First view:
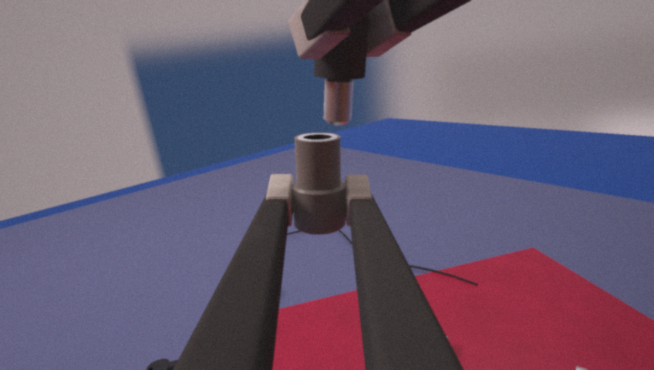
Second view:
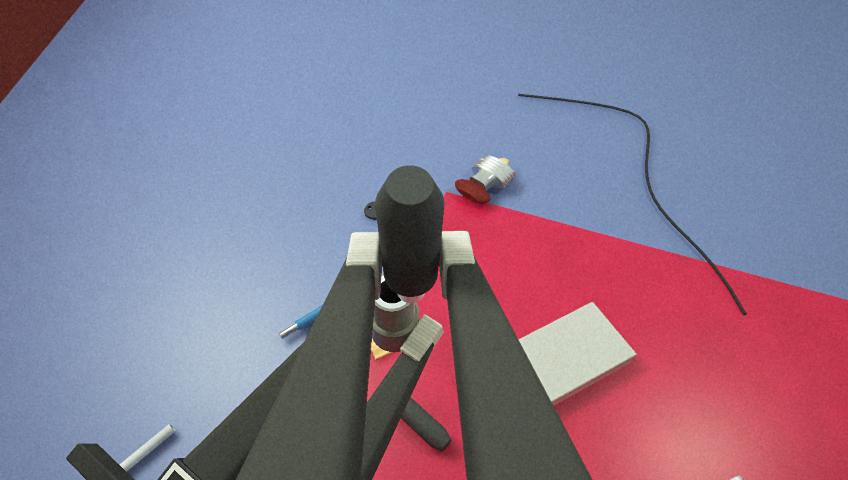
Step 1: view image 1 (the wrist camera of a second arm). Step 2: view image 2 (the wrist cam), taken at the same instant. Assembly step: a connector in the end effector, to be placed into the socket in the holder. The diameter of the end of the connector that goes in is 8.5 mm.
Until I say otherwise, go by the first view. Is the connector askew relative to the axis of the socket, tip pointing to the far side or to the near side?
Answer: Far side

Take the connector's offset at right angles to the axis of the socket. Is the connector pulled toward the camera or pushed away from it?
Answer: pushed

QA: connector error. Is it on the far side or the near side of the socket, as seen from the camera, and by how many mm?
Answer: Far side, 1.4 mm

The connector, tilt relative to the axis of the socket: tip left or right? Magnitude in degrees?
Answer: Left, 2.9°

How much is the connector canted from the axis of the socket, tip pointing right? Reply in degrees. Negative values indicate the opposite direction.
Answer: -2.9

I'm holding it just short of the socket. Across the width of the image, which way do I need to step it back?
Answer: To the left.
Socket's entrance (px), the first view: (317, 137)
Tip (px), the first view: (337, 122)
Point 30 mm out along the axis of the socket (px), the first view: (314, 31)
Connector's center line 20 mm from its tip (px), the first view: (340, 54)
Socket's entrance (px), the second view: (392, 290)
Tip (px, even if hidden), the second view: (411, 291)
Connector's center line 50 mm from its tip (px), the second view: (409, 198)
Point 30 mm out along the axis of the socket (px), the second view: (389, 234)
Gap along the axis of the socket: 4.0 mm
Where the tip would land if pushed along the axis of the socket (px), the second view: (411, 298)
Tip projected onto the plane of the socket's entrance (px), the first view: (337, 135)
